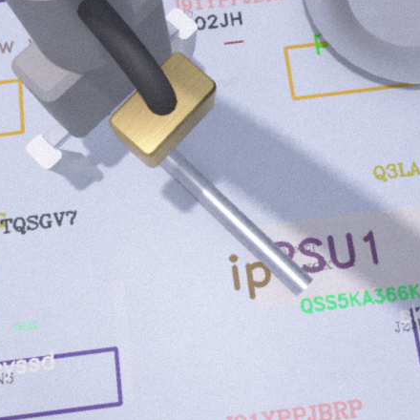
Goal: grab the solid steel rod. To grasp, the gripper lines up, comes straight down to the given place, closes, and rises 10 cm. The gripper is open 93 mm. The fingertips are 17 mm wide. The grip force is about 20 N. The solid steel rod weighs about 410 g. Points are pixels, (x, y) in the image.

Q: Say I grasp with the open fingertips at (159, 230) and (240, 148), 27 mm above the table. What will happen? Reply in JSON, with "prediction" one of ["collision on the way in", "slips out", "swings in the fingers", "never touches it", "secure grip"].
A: {"prediction": "never touches it"}
